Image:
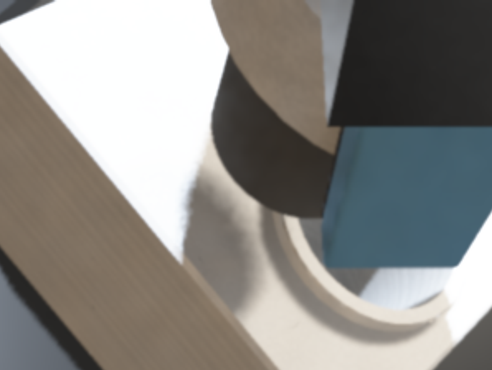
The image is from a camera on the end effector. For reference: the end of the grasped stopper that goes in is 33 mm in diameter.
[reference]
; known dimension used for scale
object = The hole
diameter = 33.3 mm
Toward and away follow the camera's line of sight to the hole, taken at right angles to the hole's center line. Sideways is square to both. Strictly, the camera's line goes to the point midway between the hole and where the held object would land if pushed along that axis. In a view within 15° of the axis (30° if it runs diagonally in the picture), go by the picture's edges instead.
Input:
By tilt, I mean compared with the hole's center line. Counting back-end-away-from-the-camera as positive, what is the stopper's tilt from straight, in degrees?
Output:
-6 degrees
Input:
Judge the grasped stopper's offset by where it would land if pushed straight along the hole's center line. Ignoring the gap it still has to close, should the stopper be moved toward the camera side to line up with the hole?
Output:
No
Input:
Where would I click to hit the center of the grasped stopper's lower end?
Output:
(295, 137)
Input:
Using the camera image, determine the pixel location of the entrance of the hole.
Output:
(379, 220)
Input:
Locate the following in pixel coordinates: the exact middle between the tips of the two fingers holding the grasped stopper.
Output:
(375, 57)
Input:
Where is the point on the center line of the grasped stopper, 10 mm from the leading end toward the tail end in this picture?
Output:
(322, 99)
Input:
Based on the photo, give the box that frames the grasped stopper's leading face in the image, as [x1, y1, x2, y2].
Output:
[210, 60, 374, 219]
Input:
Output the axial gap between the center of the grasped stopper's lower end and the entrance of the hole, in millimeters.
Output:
8.2 mm
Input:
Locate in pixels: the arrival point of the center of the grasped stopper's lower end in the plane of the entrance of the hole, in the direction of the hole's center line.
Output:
(270, 166)
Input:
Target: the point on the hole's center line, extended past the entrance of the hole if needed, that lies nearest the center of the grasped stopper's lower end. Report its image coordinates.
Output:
(408, 195)
